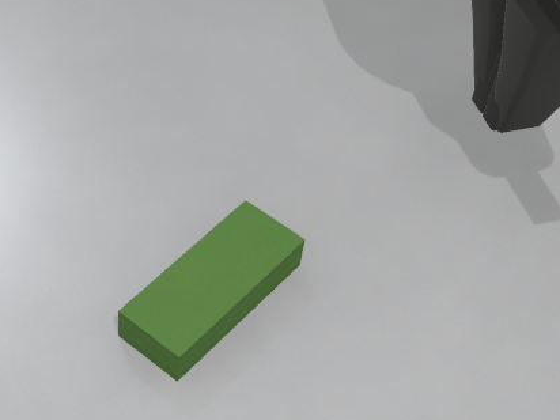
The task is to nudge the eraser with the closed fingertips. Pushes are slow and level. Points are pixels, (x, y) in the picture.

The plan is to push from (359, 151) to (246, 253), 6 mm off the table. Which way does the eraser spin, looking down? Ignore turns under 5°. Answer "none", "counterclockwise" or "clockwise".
none
